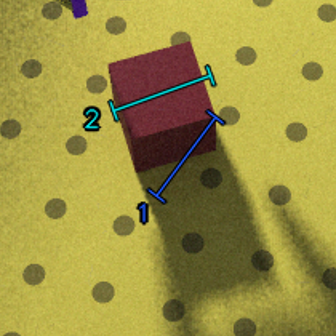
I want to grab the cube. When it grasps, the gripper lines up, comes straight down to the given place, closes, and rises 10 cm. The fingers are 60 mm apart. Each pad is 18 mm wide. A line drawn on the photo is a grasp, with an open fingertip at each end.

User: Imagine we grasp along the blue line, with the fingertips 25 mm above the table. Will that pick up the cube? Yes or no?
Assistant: No
